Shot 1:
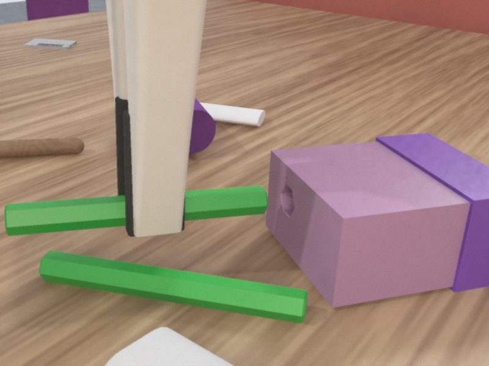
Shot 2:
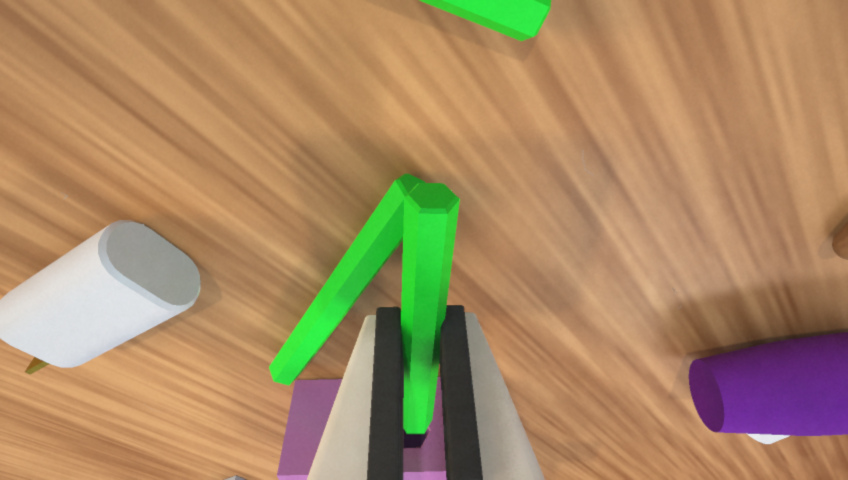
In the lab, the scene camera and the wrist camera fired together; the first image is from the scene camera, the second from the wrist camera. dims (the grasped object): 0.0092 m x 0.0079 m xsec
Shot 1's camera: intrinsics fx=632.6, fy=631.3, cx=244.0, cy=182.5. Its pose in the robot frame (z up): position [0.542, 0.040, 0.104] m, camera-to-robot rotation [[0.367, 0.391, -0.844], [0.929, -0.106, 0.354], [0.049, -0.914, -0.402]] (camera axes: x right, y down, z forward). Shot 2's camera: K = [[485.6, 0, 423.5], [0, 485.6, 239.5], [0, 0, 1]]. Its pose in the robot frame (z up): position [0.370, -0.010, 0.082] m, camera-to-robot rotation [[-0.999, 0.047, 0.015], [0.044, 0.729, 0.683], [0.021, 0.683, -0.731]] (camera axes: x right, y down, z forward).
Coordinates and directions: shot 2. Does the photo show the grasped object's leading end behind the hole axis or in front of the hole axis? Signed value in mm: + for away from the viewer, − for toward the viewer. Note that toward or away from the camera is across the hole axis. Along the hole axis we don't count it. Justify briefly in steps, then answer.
Shot 2: leading end at [415, 420], hole at [410, 431]
Shot 1: leading end at [264, 199], hole at [287, 200]
Let g be the gap along the axis, d the offset away from shot 2's camera, and s the offset to the right in shot 2
s ≈ 1.4 mm
In shot 2 it looks 2.6 mm out along the axis: 0.43 g + 0.9 d - 0.01 s = 2.6
In shot 1 it looks 7.1 mm out along the axis: 0.92 g + 0.16 d + 0.35 s = 7.1
Solving: g = 7.3 mm, d = -0.6 mm
Final answer: -0.6

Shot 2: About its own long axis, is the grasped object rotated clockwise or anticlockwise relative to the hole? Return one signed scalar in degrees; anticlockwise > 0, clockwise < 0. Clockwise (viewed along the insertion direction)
0

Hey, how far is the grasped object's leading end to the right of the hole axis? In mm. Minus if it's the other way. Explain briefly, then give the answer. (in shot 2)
Leading end at [415, 420], hole at [410, 431]
Gap along the axis ≈ 7.2 mm
Pushed straight in, it lands at [415, 432]
Its miss has a component of 4.9 px to the right
Scale that way ≈ 3.55 px/mm
Offset = 4.9 / 3.55 = 1.4 mm
Final answer: 1.4

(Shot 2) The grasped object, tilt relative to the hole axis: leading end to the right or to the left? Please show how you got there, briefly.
Leading end at [415, 420]
50 mm back along its center line: [424, 301]
If it were straight, that would be at [409, 301]
The difference has a component of 14.7 px to the right
At about 4.97 px/mm, that's 14.7 / 4.97 = 3.0 mm
Its tail end leans asin(3.0 / 50) = 3° that way, so its leading end points to the left
Final answer: Left
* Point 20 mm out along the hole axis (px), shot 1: [227, 207]
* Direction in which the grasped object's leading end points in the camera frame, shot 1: [0.96, -0.07, 0.27]
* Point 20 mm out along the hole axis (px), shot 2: [408, 394]
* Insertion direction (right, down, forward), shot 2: [0.01, 0.73, 0.68]
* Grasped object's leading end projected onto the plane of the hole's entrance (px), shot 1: [285, 197]

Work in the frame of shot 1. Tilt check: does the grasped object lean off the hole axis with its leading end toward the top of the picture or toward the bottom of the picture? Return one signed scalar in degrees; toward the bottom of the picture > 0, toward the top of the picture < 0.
2

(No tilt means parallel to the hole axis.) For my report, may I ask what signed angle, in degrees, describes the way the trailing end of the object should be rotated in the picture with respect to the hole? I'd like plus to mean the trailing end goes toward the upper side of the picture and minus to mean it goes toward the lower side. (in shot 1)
-2°

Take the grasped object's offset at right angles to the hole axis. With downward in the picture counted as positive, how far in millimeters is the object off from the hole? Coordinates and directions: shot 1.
-1.1 mm

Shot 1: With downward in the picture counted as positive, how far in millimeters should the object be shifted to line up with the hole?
+1.1 mm
